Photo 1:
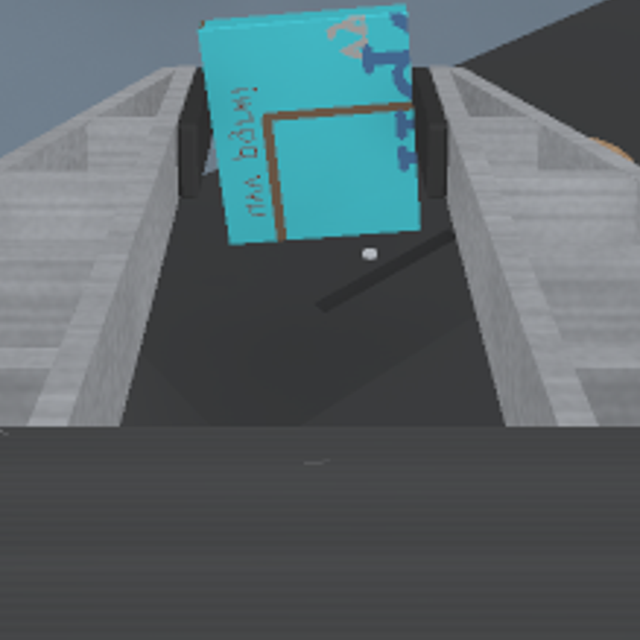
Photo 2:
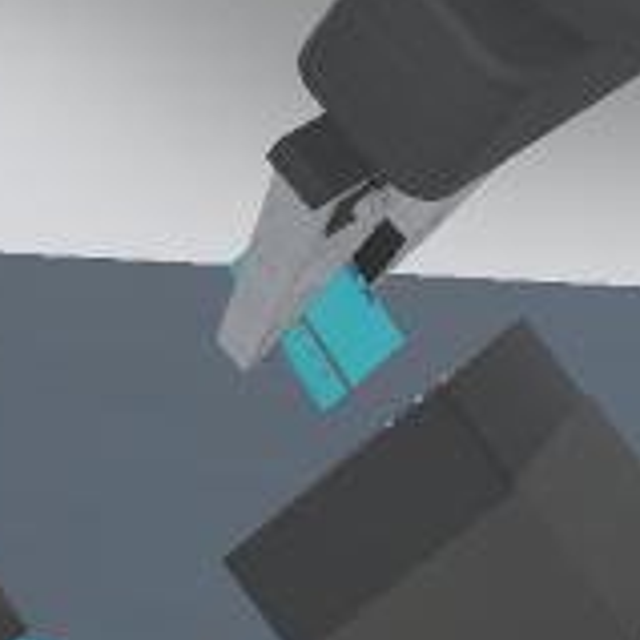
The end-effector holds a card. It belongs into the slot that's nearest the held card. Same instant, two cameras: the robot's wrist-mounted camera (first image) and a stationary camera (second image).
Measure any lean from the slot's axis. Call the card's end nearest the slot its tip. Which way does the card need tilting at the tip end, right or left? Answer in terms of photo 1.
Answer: Left
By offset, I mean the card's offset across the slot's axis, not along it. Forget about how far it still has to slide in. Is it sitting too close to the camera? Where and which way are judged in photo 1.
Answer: Yes
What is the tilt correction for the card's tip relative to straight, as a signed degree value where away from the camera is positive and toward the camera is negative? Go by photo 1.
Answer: -8.1°
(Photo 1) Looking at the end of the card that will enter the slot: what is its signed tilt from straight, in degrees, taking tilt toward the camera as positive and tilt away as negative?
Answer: -8.1°
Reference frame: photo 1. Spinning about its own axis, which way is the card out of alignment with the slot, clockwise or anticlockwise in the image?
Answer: It's out clockwise.
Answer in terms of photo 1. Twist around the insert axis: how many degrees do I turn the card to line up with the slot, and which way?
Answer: 38.1°, counterclockwise
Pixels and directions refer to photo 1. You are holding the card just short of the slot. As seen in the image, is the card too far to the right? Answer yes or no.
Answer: No
